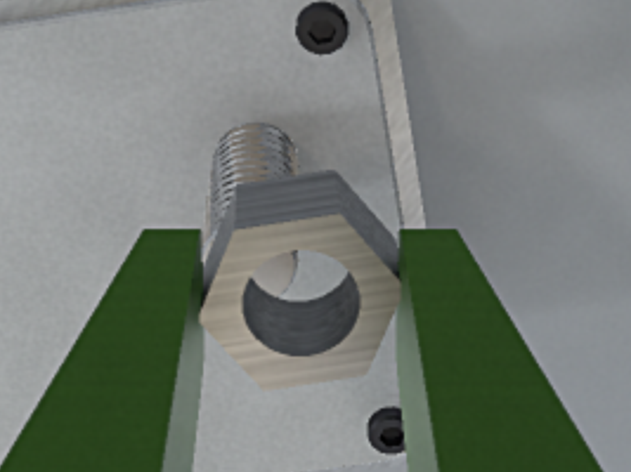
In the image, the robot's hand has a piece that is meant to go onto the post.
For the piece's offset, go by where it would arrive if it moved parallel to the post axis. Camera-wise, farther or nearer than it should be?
Nearer
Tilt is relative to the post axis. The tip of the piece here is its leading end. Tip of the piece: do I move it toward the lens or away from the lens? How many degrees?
Toward the lens, 4°
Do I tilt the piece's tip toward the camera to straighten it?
Yes.
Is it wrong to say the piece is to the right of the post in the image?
No
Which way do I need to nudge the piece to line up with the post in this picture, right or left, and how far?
Left, 5 mm
